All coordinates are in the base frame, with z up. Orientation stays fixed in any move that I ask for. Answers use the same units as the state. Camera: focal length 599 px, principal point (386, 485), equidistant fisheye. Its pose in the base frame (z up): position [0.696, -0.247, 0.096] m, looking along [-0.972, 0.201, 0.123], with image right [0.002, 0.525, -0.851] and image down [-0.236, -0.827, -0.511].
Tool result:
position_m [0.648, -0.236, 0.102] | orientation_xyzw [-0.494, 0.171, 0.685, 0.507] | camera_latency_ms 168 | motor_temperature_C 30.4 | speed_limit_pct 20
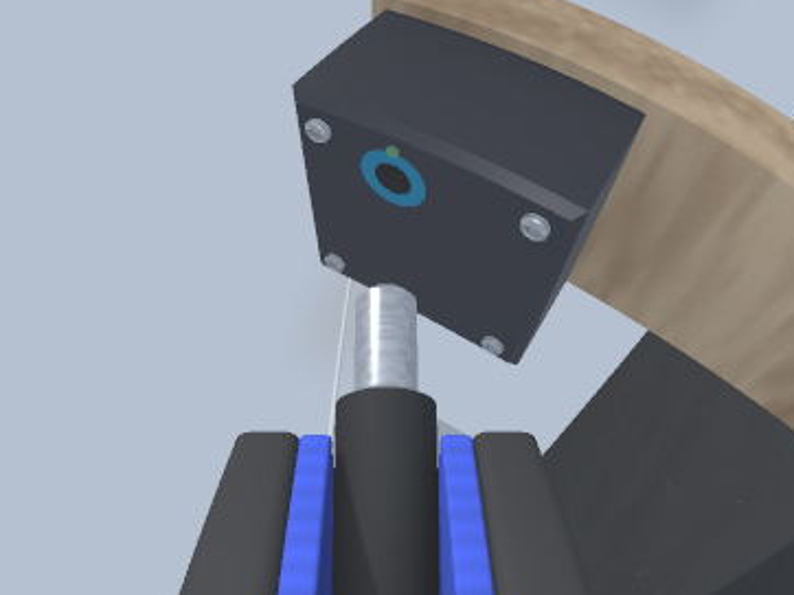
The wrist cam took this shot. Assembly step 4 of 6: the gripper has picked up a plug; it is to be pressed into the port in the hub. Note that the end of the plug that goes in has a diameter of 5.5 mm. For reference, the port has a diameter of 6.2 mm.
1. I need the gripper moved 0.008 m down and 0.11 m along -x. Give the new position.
[0.538, -0.236, 0.094]

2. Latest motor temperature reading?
30.4 C

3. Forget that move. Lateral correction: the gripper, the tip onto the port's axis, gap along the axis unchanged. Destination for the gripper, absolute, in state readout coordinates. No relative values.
[0.629, -0.236, 0.118]
